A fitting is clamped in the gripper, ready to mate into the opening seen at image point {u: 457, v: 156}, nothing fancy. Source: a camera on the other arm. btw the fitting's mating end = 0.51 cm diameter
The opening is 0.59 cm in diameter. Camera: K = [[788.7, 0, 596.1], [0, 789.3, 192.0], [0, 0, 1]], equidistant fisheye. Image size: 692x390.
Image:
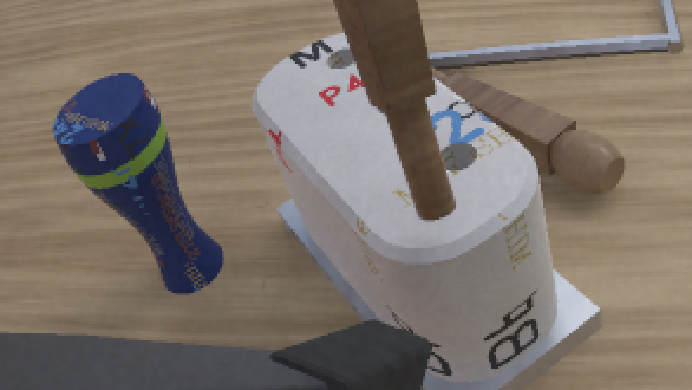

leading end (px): [437, 210]
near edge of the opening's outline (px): [461, 170]
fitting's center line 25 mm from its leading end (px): [380, 21]
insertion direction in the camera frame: [0.05, 0.68, 0.73]
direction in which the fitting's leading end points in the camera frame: [0.18, 0.87, 0.46]
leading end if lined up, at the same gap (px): [450, 129]
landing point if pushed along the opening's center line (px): [445, 237]
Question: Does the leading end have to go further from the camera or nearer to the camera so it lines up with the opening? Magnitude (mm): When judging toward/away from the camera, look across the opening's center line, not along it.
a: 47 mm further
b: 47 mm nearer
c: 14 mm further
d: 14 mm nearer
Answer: c
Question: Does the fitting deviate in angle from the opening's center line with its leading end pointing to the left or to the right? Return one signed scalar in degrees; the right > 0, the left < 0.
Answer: 1.7
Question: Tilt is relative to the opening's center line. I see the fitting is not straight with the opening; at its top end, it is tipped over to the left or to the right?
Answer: It is tipped to the left.
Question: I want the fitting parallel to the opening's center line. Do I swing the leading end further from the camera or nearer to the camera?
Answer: further
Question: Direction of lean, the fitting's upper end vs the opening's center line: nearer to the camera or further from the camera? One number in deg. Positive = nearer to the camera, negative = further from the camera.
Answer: -20.3
